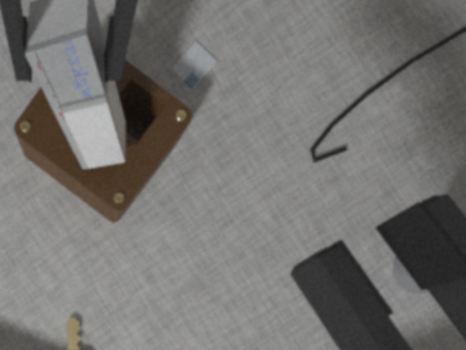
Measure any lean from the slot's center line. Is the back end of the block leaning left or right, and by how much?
Left, 20°
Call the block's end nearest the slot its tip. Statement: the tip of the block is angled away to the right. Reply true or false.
true
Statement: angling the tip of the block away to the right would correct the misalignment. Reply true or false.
false
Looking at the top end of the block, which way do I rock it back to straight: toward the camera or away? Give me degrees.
Toward the camera, 10°
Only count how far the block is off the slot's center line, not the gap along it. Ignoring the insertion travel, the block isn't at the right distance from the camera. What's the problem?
It's too close to the camera.
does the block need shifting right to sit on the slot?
yes
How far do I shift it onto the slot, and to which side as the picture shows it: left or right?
10.4 mm to the right
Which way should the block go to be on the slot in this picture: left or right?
right
